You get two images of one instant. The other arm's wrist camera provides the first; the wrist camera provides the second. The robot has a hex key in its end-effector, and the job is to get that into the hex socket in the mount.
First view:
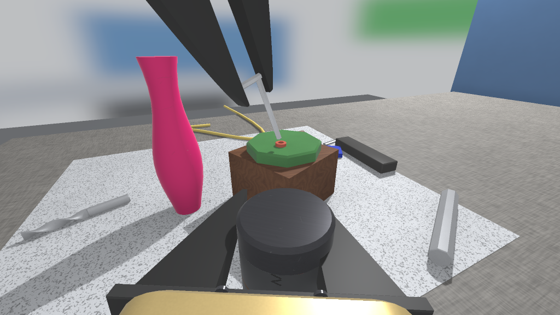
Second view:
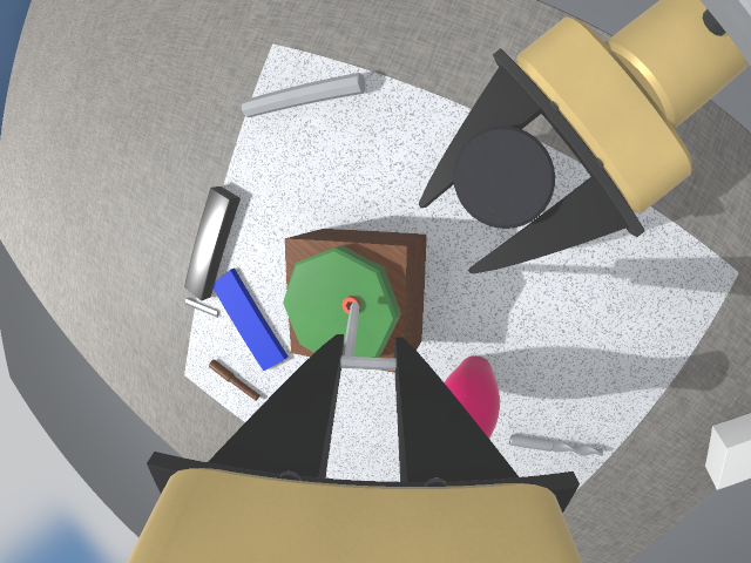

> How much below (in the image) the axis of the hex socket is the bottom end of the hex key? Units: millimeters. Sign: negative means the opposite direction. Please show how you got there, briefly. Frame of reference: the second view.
Tip at (355, 305), hex socket at (350, 306)
Gap along the axis ≈ 6.3 mm
Pushed straight in, it lands at (359, 302)
Its miss has a component of 4.7 px toward the top of the picture
Scale that way ≈ 1.67 px/mm
Offset = 4.7 / 1.67 = 2.8 mm
=> -2.8

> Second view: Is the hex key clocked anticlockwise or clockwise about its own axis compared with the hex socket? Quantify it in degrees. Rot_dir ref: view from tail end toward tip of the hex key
Can't tell exactly from this view: somewhere between 16° clockwise and 18° anticlockwise. I'd look again from closer, or from another side.

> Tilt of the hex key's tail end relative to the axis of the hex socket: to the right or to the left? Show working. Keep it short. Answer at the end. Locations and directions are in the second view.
Tip at (355, 305)
50 mm back along its center line: (348, 353)
If it were straight, that would be at (311, 340)
The difference has a component of 33.9 px to the right
At about 2.1 px/mm, that's 33.9 / 2.1 = 16.1 mm
Its tail end leans asin(16.1 / 50) = 19° that way, so its tip points to the left
=> Right

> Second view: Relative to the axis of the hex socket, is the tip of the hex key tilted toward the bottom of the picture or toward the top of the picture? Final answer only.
Up
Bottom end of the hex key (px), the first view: (279, 138)
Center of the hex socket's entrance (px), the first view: (280, 142)
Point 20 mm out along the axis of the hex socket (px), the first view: (280, 121)
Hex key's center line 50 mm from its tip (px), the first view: (260, 86)
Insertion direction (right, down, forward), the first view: [0.00, 0.91, 0.42]
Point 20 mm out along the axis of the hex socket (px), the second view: (335, 317)
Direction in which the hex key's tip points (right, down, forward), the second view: [0.01, -0.35, 0.94]
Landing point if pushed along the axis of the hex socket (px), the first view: (279, 144)
